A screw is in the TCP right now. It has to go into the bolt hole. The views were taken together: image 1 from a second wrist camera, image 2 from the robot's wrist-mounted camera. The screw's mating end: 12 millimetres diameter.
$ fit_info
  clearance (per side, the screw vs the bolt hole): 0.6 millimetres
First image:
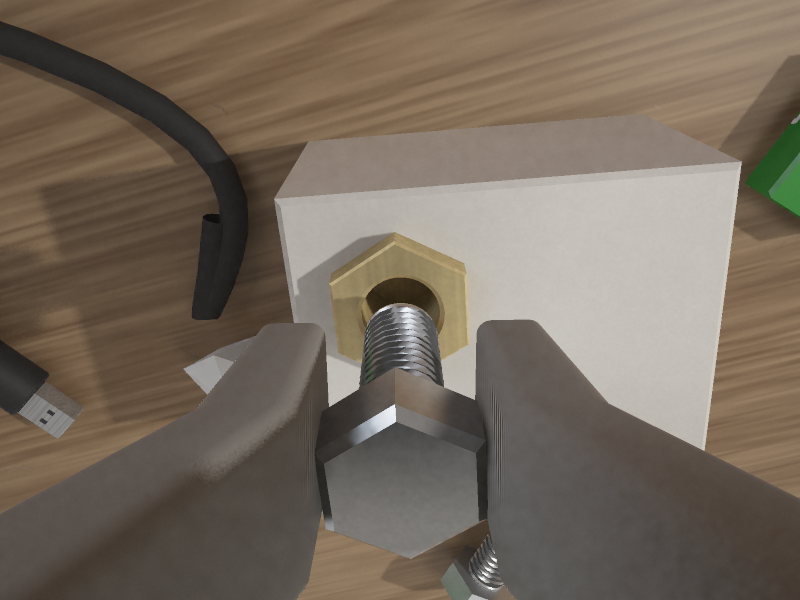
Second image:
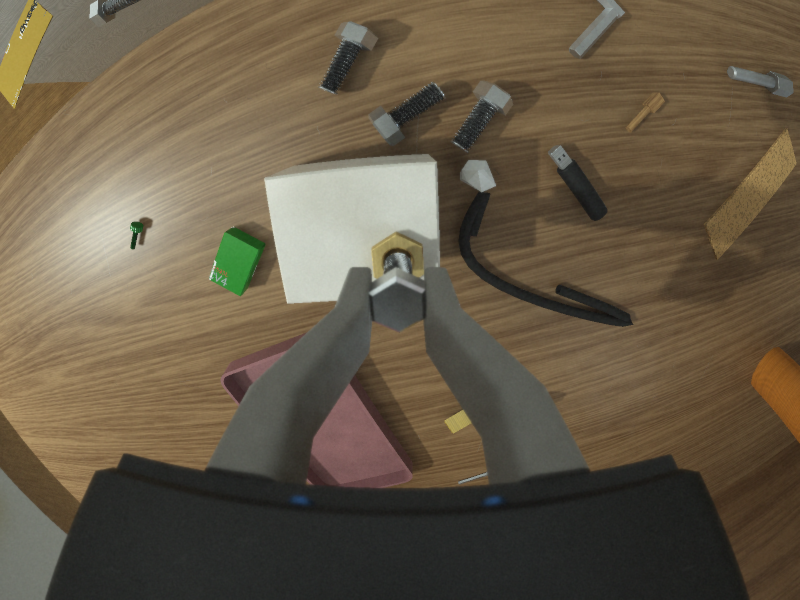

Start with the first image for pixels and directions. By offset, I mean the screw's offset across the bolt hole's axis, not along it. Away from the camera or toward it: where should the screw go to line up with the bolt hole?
Toward it
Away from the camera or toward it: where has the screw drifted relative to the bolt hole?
Away from it
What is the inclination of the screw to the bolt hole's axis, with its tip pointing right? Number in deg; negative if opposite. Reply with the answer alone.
0.0
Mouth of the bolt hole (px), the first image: (400, 315)
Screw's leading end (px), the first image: (400, 334)
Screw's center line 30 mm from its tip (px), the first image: (402, 447)
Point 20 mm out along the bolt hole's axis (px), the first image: (401, 376)
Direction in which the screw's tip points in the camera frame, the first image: [-0.01, -0.41, 0.91]
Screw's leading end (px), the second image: (398, 265)
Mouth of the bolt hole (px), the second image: (397, 262)
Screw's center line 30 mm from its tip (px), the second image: (397, 296)
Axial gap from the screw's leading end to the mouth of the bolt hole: 5 mm
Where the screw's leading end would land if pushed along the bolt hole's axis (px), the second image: (398, 260)
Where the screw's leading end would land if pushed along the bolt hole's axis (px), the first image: (400, 320)
